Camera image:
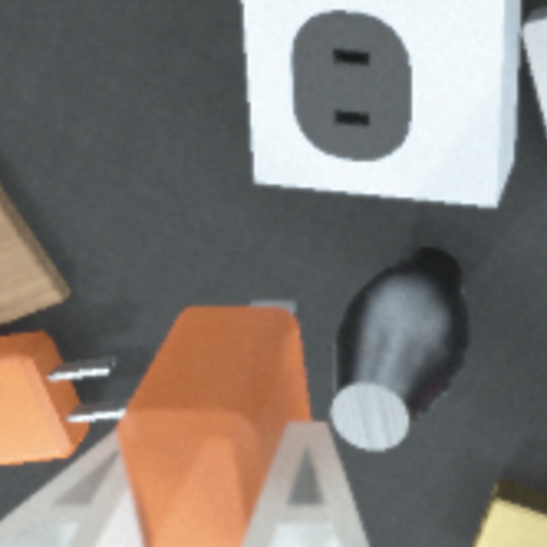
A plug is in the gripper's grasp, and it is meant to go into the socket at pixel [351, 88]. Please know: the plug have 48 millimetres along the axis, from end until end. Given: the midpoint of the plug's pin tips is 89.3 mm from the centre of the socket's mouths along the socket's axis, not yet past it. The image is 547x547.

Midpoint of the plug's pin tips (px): (279, 342)
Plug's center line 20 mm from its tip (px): (250, 412)
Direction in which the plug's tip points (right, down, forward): [0.00, -0.53, 0.85]
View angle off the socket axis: 22°
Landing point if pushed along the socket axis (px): (401, 142)

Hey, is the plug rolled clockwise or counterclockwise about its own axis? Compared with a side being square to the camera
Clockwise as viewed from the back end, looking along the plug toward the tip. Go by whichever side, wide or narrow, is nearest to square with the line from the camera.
Counterclockwise

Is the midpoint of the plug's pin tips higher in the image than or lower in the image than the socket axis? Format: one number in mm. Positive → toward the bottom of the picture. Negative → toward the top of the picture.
11

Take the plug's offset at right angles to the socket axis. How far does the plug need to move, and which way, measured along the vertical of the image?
11 mm toward the top

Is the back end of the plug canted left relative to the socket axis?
No

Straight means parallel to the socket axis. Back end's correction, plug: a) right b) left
b
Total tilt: 5°
